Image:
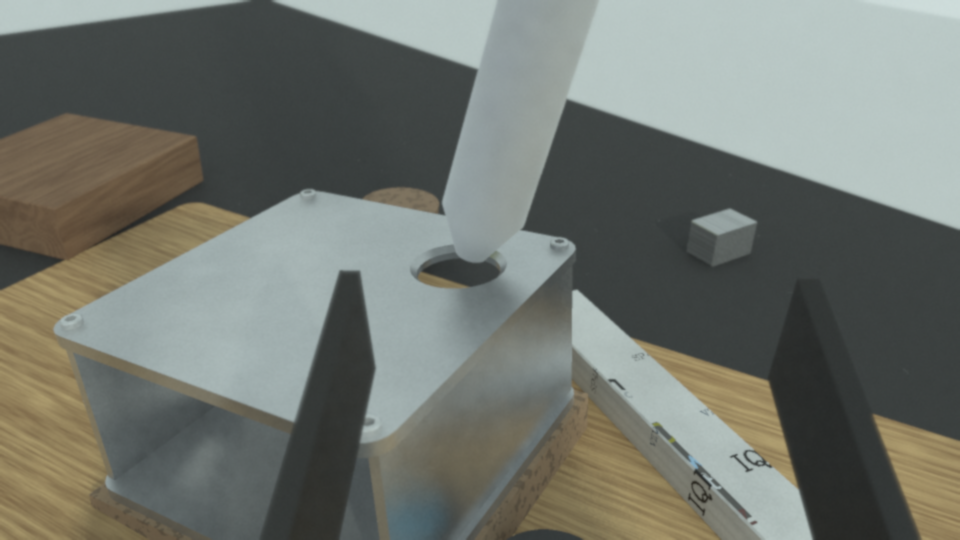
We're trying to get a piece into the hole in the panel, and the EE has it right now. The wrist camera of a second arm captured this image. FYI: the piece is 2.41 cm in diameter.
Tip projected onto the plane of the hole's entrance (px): [471, 262]
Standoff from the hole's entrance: 3.0 mm

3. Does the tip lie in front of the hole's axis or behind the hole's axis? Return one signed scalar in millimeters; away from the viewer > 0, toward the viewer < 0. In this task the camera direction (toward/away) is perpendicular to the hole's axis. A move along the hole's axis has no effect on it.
0.9

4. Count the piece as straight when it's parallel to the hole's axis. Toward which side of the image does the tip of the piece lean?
Left

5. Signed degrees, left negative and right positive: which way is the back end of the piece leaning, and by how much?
+17°
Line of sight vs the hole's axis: 63°
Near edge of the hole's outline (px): [459, 285]
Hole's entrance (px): [458, 265]
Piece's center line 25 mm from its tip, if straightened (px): [466, 173]

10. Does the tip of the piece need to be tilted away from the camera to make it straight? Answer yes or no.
no
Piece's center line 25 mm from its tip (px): [493, 178]
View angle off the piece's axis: 61°
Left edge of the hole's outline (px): [416, 267]
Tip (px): [470, 253]
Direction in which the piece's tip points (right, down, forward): [-0.26, 0.82, 0.51]
